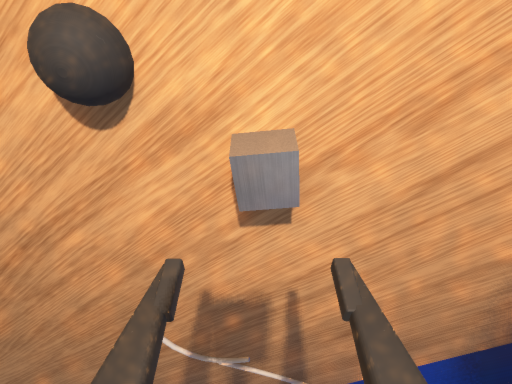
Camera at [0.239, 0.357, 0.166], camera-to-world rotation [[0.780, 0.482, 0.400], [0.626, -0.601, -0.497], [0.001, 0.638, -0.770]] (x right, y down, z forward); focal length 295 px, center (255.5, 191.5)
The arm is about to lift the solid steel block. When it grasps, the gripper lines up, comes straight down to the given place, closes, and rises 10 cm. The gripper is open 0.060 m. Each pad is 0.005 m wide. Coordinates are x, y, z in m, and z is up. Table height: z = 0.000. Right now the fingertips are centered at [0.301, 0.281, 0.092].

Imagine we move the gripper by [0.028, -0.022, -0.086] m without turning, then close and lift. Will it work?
No.

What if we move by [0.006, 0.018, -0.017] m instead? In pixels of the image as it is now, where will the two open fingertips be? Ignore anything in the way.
[224, 217] and [364, 216]

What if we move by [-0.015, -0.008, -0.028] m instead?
[159, 210] and [285, 209]

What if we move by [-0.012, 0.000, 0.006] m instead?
[151, 265] and [312, 264]

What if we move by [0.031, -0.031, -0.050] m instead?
[216, 240] and [311, 240]
